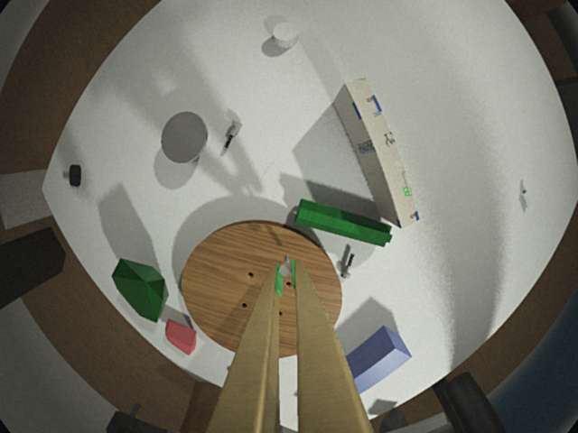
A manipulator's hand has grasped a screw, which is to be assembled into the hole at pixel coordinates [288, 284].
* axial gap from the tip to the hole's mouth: 6.9 mm
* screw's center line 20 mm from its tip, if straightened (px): (285, 268)
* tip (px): (286, 257)
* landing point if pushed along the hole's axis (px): (286, 254)

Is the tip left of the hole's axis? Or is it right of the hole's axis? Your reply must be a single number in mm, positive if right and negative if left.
-2.8

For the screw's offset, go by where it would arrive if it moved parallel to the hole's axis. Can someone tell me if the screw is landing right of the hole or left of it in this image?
It's landing left of it.
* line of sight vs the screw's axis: 23 degrees

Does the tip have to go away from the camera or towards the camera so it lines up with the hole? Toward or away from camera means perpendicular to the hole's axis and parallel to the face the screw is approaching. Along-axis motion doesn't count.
away

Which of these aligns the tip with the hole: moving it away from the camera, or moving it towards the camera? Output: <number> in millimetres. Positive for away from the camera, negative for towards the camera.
28.9
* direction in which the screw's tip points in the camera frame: [0.02, -0.21, 0.98]
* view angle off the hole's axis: 30 degrees
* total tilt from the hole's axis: 0 degrees
